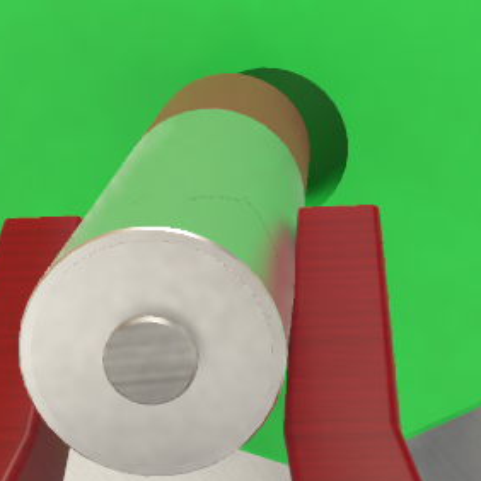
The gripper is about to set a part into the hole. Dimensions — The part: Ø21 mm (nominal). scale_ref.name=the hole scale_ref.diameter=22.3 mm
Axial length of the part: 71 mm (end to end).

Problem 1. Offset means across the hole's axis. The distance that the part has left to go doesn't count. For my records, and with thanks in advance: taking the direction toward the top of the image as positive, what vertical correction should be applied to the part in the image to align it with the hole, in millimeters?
-1.3 mm

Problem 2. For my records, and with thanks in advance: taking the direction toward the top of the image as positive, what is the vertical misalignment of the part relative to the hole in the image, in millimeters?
+1.3 mm

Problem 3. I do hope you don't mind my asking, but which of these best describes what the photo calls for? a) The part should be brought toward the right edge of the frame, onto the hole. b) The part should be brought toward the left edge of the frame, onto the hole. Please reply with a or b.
a

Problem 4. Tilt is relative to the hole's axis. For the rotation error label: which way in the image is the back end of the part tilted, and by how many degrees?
Right, 4°
